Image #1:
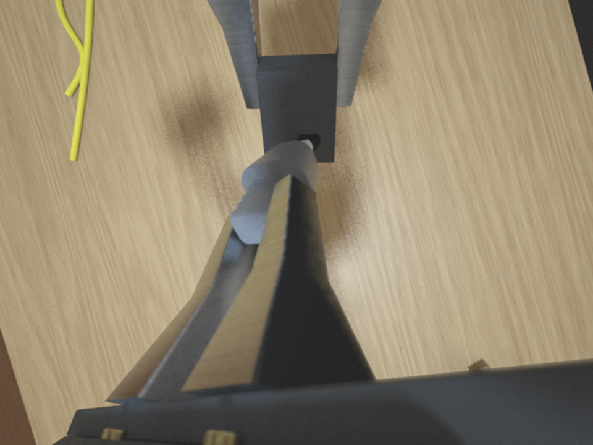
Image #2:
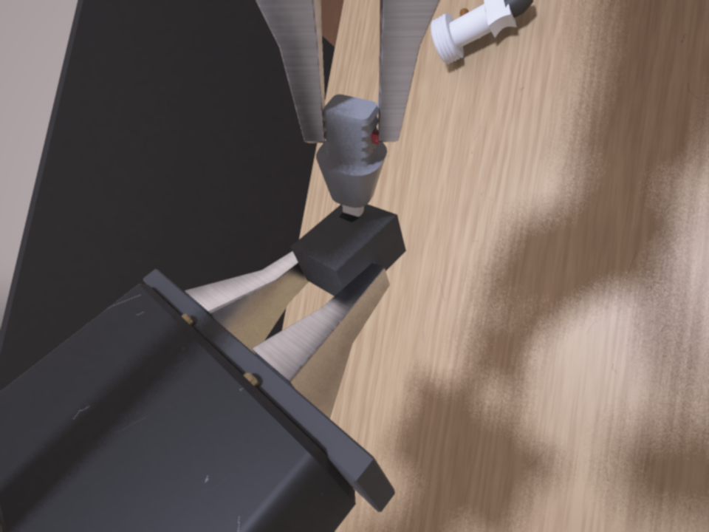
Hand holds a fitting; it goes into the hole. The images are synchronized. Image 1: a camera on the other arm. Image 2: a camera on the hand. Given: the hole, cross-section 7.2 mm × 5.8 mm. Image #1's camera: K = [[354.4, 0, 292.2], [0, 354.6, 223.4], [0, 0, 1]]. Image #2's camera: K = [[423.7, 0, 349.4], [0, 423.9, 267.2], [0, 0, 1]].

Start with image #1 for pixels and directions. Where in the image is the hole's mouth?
(308, 140)

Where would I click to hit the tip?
(302, 146)

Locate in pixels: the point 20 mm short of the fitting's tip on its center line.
(280, 186)

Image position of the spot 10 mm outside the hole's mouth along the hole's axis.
(309, 157)

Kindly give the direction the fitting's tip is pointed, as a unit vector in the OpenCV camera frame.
[0.30, -0.66, 0.69]

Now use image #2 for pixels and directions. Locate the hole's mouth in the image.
(349, 215)

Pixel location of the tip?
(353, 210)

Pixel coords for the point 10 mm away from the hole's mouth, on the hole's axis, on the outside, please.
(341, 190)

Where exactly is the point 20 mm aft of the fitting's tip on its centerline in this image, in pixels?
(351, 159)

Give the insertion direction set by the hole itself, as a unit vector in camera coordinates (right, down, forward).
[0.26, 0.69, 0.67]

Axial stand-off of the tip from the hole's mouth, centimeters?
0.24 cm

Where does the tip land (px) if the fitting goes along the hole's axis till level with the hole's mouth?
(355, 216)

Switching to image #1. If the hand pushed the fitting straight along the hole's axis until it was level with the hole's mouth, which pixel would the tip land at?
(302, 142)

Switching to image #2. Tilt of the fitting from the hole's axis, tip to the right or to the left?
Left

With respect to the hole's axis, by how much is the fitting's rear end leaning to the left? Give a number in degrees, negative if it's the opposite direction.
-12

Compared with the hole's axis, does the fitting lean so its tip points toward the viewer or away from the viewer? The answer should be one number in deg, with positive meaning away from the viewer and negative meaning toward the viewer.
+11

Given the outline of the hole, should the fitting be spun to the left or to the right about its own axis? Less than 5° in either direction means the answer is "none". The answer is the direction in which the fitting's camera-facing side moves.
Left

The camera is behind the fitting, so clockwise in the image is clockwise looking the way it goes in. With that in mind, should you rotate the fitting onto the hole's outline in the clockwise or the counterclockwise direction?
Rotate it in the clockwise direction.

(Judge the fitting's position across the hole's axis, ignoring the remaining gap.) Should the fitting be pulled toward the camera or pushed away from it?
pushed

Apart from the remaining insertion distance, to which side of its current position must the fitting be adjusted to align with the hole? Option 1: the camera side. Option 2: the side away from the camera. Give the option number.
2
